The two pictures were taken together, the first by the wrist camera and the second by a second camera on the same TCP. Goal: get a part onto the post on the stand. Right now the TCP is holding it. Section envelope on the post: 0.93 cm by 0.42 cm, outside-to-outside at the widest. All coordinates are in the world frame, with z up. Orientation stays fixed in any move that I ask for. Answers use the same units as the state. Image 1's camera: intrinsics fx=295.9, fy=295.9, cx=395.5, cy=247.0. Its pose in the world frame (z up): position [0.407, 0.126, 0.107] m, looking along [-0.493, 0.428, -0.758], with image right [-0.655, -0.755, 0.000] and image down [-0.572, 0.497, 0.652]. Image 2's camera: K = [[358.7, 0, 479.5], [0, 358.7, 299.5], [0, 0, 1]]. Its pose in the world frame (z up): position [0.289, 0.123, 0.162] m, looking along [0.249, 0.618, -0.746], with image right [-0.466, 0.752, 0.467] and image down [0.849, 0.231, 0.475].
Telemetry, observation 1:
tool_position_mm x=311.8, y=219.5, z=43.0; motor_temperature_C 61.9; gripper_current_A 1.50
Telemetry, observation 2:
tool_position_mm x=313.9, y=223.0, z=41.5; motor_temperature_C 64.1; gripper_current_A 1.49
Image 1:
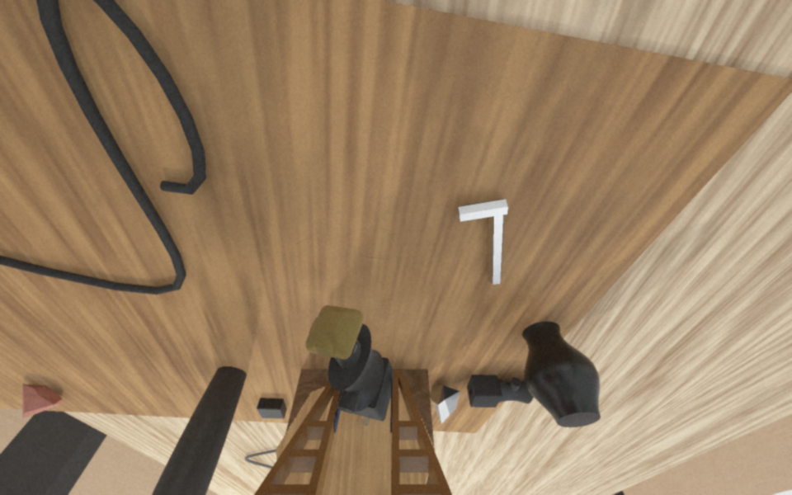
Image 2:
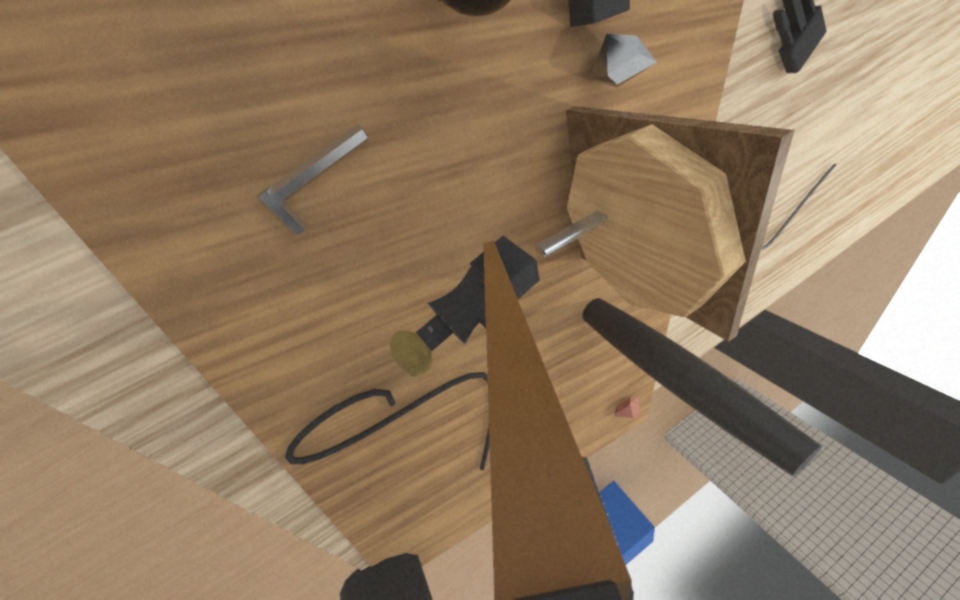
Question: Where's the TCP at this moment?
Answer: x=313.9, y=223.0, z=41.5
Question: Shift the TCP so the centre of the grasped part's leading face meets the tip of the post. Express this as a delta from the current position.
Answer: x=-4.8, y=14.9, z=-7.9
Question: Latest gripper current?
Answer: 1.49 A
